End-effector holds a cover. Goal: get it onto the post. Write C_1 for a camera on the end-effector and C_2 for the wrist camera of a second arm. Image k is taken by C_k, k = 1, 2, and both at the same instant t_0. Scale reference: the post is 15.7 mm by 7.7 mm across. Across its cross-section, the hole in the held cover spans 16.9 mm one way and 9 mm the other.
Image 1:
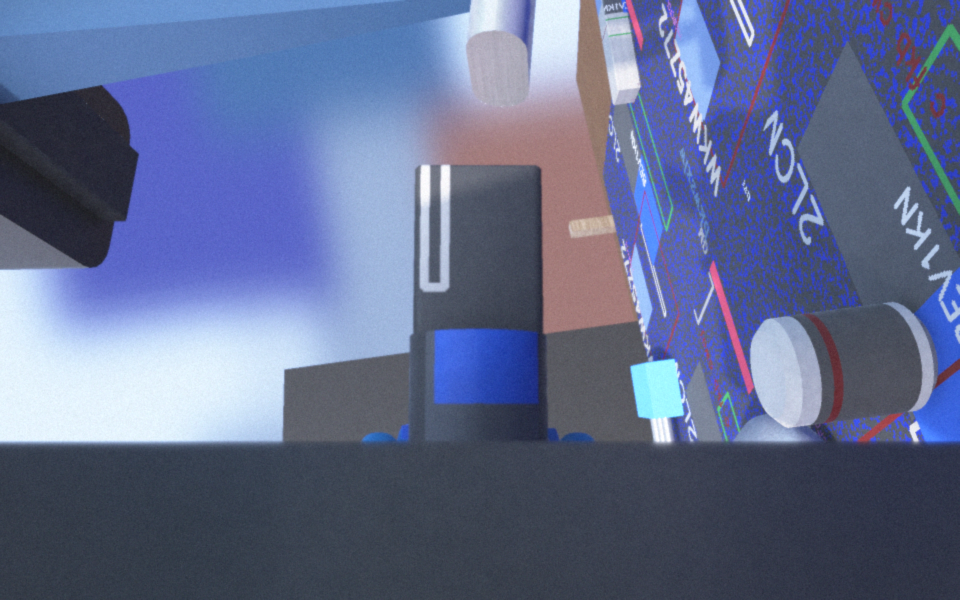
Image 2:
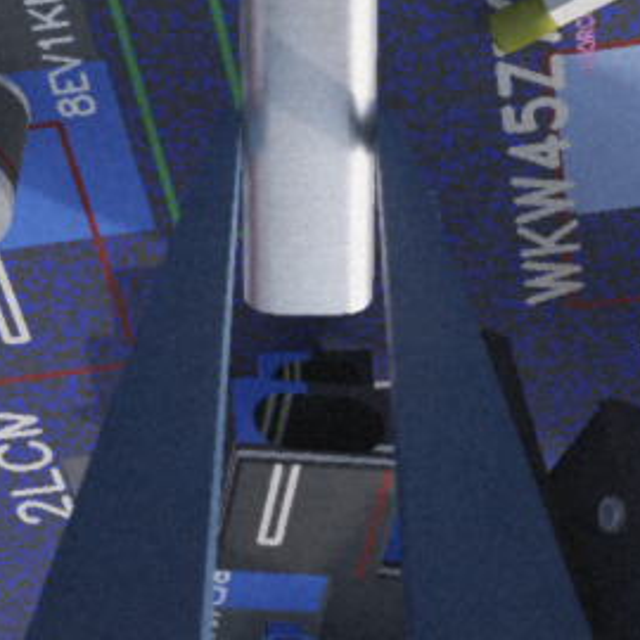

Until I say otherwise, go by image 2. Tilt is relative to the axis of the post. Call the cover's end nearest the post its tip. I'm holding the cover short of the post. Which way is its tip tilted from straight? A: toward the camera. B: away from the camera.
A
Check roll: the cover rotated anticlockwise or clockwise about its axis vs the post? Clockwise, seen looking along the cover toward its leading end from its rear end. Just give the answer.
Clockwise
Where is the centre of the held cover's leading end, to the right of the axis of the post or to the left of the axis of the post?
Right
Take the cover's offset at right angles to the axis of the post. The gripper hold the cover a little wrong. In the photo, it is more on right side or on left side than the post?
Right side
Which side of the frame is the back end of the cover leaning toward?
Left
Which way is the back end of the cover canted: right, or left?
It's canted left.
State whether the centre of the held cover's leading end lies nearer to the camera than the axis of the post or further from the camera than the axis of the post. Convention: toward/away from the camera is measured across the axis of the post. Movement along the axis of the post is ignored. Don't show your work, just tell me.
Nearer
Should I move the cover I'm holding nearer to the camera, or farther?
I should move it farther.
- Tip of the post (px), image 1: [498, 71]
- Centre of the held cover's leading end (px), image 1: [478, 194]
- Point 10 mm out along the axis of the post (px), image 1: [492, 138]
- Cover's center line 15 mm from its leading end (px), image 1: [478, 318]
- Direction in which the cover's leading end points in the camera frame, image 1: [0.00, -0.99, 0.15]
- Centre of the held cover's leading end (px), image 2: [319, 422]
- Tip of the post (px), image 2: [308, 292]
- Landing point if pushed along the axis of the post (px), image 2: [319, 297]
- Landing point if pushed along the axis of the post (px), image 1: [491, 64]
